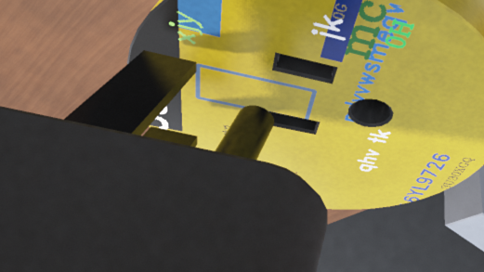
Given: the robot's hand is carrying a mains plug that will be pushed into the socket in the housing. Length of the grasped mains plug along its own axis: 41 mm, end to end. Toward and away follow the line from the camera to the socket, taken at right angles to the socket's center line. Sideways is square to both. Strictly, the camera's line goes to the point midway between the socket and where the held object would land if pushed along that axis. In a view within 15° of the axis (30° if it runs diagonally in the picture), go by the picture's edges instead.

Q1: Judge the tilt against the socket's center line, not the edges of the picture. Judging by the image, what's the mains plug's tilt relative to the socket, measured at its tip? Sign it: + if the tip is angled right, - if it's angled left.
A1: 7°
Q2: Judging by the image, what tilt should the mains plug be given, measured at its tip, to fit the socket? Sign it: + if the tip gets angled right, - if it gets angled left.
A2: -7°
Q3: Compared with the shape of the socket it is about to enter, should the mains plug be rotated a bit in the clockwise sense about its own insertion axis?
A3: Yes
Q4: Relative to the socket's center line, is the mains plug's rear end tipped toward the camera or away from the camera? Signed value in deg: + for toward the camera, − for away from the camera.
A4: 10
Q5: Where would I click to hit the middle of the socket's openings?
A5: (332,105)
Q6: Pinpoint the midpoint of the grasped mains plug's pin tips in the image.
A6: (213,107)
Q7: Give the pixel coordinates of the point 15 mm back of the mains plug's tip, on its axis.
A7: (145,202)
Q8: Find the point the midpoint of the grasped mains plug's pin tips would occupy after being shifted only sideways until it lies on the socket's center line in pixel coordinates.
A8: (327,129)
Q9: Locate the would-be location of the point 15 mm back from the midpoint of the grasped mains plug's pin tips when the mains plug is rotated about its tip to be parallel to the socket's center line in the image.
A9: (161,219)
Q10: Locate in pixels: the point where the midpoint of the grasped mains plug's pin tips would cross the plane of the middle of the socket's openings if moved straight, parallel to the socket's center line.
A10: (224,82)
